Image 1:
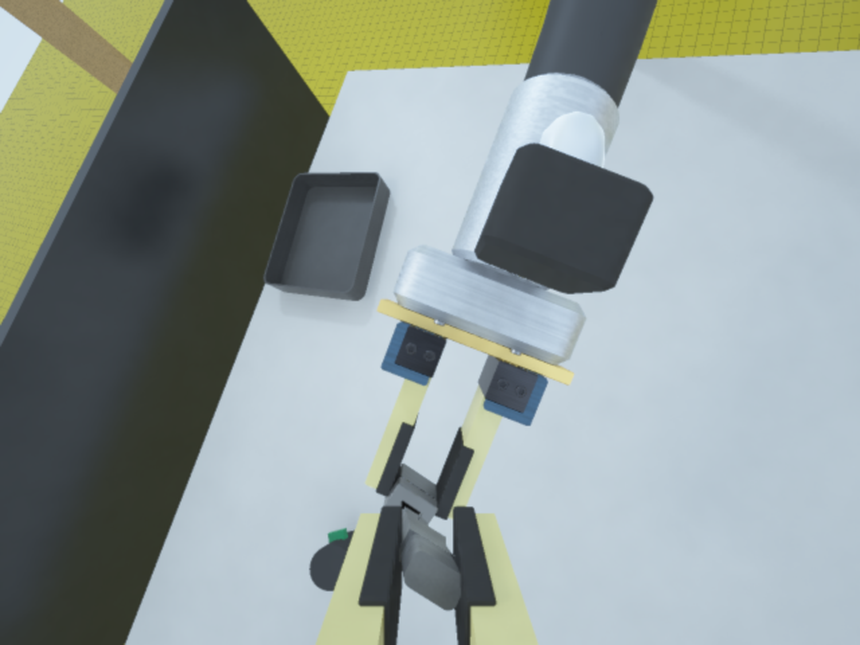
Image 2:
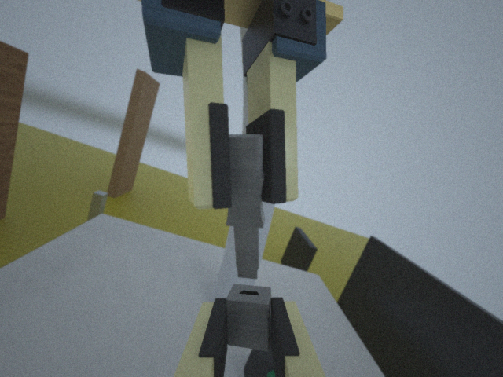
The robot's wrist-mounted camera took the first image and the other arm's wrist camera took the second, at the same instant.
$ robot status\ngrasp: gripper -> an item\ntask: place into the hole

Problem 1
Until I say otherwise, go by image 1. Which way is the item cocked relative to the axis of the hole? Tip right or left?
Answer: left
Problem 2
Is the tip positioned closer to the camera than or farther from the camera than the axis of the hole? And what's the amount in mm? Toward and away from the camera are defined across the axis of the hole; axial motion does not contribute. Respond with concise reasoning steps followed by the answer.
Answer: Image 1: tip at (413, 515), hole at (410, 509)
Image 2: tip at (247, 276), hole at (249, 292)
Let g be the gap along the axis, d the offset away from image 1's camera, and s the offset to the right in image 1
s ≈ 1.4 mm
In image 1 it looks 1.9 mm out along the axis: 0.45 g + 0.89 d - 0.01 s = 1.9
In image 2 it looks 6.7 mm out along the axis: 0.84 g + 0.52 d - 0.15 s = 6.7
Solving: g = 10.0 mm, d = -2.9 mm
Final answer: closer, 2.9 mm
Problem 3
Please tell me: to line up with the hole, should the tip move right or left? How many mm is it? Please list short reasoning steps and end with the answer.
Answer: Tip at (413, 515), hole at (410, 509)
Gap along the axis ≈ 10.0 mm
Pushed straight in, it lands at (413, 502)
Its miss has a component of 3.3 px right
Scale that way ≈ 2.39 px/mm
Offset = 3.3 / 2.39 = 1.4 mm
Final answer: left, 1.4 mm
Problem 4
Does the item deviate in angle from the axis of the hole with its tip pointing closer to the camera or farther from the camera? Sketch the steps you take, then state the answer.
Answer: Tip at (413, 515)
50 mm back along its center line: (427, 558)
If it were straight, that would be at (405, 623)
The difference has a component of 59.0 px closer to the camera
At about 4.08 px/mm, that's 59.0 / 4.08 = 14.5 mm
Its back end leans asin(14.5 / 50) = 17° that way, so its tip points farther from the camera
Final answer: farther
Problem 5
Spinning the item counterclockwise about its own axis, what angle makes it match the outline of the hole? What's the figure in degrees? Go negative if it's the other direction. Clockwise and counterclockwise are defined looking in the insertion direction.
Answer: -3
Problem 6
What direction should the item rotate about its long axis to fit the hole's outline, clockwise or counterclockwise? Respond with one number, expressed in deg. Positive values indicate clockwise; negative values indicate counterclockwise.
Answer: 3
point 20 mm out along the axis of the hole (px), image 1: (407, 538)
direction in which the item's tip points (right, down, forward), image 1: [-0.12, 0.31, 0.94]
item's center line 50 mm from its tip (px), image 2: (244, 174)
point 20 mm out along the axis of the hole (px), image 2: (248, 252)
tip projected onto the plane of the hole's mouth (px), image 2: (248, 296)
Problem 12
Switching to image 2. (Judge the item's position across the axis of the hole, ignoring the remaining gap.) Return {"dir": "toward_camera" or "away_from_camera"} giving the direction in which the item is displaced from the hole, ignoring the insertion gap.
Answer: {"dir": "toward_camera"}
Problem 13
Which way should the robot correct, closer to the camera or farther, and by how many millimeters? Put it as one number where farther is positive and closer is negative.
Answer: +3.2 mm
